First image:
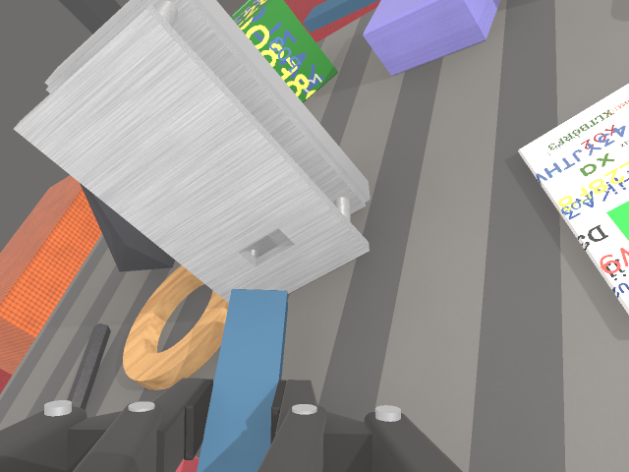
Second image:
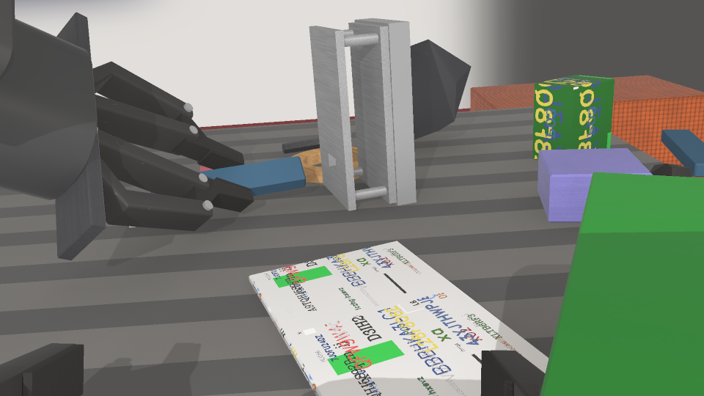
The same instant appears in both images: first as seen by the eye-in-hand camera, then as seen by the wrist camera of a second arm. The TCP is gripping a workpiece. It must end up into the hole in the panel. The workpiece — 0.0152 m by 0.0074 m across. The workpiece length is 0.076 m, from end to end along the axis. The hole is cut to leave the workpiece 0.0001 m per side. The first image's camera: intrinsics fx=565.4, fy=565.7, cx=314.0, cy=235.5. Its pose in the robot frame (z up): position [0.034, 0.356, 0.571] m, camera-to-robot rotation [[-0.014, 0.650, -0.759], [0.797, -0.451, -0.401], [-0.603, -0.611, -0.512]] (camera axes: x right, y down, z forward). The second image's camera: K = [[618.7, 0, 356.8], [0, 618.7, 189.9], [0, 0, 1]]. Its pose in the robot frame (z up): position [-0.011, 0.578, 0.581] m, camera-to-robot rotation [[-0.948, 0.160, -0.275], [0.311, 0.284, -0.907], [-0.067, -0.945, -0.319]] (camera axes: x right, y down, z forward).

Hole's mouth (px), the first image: (266, 248)
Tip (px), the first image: (260, 296)
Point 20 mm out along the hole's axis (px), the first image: (260, 298)
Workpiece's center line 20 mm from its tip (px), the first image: (252, 357)
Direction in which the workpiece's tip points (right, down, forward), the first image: [0.04, -0.68, 0.73]
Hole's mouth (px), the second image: (332, 163)
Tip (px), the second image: (302, 171)
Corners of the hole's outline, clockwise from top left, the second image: (328, 152), (336, 159), (337, 173), (329, 166)
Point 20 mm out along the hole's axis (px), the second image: (295, 168)
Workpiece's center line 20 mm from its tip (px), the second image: (264, 177)
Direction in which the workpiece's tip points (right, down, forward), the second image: [0.96, -0.17, 0.22]
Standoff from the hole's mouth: 15.5 mm
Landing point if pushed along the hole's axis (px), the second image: (331, 166)
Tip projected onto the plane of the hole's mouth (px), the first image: (265, 258)
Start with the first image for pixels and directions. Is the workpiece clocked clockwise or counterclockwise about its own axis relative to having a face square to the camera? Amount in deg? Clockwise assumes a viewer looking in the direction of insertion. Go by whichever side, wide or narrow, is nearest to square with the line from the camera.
Counterclockwise, 9 degrees
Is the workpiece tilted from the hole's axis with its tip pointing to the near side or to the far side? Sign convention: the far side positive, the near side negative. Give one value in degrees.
-3
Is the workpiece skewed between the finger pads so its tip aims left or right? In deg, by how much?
Right, 1 degree
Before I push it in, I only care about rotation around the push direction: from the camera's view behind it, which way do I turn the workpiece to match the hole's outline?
Counterclockwise
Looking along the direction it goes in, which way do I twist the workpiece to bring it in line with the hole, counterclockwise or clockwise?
Twist it 37° counterclockwise.
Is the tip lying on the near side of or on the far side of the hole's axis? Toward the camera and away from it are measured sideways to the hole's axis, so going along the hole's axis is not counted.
Far side
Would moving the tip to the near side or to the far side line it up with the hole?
Near side
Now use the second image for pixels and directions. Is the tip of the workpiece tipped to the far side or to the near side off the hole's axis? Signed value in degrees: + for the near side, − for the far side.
+3
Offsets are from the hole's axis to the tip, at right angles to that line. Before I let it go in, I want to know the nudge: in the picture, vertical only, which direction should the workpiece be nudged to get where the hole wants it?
Up
